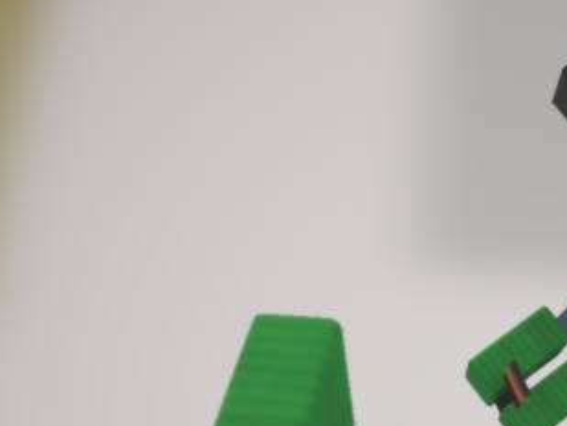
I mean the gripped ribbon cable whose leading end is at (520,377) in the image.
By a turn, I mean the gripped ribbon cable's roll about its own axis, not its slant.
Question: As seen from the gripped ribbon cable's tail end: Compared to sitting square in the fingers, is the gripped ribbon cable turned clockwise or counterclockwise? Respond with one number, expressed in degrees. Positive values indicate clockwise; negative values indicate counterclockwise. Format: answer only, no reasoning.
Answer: -13
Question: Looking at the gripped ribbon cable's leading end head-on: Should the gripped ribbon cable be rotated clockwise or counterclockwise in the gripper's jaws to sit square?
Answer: counterclockwise
